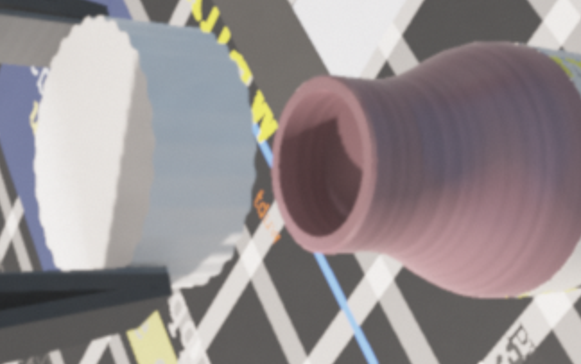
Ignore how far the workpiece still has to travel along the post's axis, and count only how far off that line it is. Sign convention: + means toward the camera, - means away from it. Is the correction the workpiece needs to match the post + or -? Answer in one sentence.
The correction is -.
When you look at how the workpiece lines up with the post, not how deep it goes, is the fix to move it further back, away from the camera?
Yes
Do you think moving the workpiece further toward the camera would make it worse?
Yes
